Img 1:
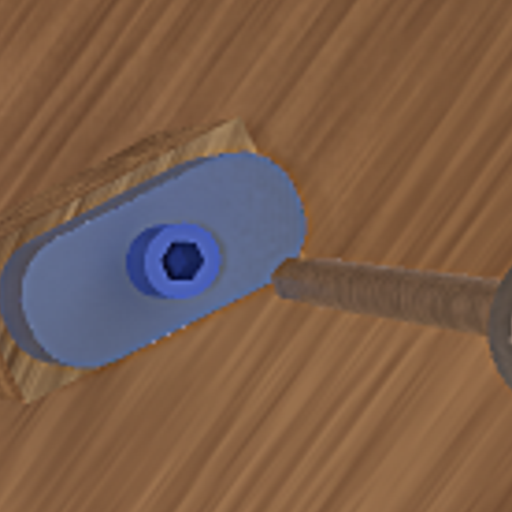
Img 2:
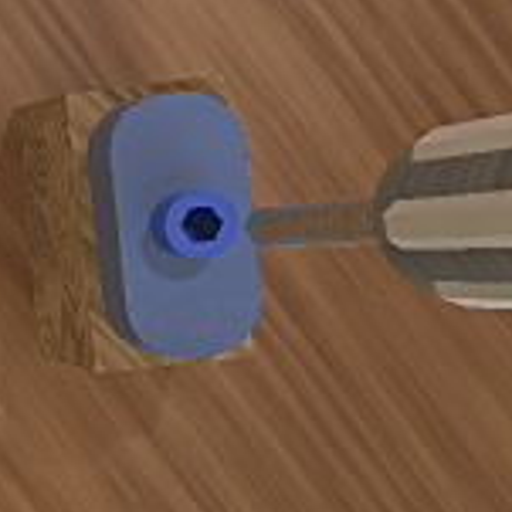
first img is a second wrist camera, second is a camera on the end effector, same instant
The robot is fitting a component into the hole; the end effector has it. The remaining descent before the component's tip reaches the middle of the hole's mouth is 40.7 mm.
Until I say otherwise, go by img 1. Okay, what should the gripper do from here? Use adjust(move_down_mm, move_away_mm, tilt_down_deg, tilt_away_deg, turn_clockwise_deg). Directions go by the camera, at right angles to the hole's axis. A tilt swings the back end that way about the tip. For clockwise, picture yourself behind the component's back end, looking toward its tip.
adjust(-3.0, -1.4, -3, 0, -5)
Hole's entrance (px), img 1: (182, 261)
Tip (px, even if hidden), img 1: (292, 278)
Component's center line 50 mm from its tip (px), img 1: (461, 303)
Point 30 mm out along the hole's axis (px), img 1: (254, 259)
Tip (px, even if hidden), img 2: (265, 226)
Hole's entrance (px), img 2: (201, 224)
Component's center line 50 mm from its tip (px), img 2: (382, 218)
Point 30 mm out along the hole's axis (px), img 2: (262, 224)
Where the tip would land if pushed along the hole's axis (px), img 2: (182, 226)
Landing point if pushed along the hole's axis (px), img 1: (190, 278)

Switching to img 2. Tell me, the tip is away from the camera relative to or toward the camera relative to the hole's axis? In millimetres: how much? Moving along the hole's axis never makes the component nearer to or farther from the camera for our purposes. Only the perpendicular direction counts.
Toward, 3 mm

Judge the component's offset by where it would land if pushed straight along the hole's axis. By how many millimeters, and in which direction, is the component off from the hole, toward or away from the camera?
3 mm toward the camera
